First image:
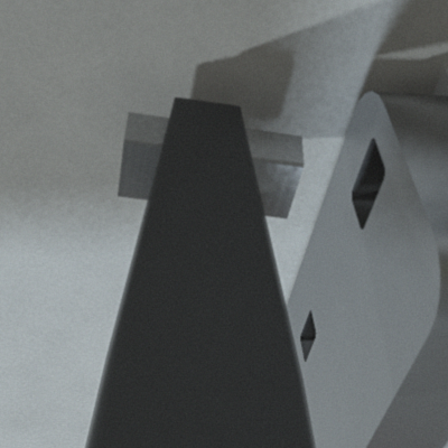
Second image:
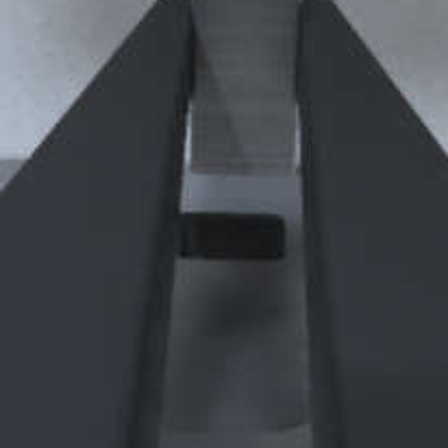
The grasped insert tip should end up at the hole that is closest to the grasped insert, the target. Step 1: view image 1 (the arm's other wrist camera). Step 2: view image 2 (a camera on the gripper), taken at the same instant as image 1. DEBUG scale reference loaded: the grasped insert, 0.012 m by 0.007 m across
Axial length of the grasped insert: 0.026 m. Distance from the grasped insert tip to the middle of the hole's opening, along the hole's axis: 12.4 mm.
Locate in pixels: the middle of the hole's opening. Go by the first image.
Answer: [367, 184]
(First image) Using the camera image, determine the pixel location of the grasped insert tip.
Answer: [294, 178]
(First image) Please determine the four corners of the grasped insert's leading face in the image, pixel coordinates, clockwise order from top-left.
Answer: [301, 134], [304, 165], [286, 221], [284, 189]
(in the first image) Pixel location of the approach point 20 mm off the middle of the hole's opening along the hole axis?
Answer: [242, 179]
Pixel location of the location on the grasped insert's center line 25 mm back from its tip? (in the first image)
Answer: [131, 156]
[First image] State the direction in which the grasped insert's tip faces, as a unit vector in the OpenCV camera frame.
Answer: [0.99, 0.14, 0.06]
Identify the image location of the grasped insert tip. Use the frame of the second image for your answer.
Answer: [242, 159]
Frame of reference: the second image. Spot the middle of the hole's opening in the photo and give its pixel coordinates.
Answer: [229, 235]
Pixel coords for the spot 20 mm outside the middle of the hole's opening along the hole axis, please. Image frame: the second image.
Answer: [231, 102]
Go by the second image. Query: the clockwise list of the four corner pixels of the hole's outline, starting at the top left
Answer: [175, 211], [285, 214], [286, 261], [171, 258]
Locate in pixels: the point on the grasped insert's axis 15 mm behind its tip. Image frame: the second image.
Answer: [245, 43]
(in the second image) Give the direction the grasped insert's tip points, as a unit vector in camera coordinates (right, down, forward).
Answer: [-0.01, 0.91, 0.42]
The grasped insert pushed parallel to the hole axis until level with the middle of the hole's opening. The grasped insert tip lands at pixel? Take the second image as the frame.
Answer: [240, 240]
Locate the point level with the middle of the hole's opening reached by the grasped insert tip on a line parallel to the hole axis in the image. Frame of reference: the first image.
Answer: [371, 181]
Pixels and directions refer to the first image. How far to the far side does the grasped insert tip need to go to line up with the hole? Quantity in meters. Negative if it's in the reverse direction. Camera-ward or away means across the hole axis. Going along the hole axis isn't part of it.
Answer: 0.002
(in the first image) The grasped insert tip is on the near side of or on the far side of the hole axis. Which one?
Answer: near side
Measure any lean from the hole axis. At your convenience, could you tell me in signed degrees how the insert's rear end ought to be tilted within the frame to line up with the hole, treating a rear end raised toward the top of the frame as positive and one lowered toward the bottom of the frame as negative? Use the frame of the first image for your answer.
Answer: -5°
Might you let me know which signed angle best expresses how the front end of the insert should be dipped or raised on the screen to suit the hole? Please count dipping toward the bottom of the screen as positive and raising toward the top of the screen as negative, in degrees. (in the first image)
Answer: -5°
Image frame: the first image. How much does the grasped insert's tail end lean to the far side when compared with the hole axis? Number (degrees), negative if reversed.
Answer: 5
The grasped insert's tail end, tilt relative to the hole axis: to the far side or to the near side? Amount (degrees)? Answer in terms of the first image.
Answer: far side, 5 degrees
